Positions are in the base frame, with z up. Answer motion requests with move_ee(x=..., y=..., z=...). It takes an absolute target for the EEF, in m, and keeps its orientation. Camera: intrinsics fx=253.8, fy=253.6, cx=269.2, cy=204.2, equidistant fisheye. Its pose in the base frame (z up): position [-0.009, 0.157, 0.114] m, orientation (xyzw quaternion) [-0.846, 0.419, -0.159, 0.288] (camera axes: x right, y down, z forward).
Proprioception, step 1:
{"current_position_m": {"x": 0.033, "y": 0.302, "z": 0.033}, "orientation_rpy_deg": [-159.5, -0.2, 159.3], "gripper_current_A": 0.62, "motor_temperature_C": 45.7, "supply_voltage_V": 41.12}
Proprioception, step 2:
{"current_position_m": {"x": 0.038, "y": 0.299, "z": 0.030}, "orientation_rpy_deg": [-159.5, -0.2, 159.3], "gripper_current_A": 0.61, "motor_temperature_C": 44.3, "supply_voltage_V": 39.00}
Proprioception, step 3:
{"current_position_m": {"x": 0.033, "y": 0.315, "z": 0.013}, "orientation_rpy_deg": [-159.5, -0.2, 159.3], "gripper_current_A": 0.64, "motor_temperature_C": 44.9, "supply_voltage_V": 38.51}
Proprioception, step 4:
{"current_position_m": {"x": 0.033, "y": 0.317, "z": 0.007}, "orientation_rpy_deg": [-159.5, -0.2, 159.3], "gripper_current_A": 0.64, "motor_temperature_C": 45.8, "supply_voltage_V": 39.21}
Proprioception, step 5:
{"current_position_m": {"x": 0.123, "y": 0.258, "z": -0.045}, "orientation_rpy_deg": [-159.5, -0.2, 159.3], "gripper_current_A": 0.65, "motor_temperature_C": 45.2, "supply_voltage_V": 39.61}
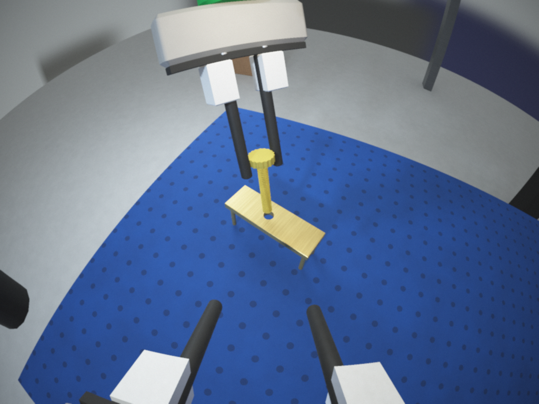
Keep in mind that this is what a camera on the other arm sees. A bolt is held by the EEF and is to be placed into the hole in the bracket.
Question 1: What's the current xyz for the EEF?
{"x": 0.123, "y": 0.258, "z": -0.045}

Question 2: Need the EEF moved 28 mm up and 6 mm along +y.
move_ee(x=0.123, y=0.264, z=-0.017)

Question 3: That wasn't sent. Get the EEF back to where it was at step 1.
move_ee(x=0.033, y=0.302, z=0.033)
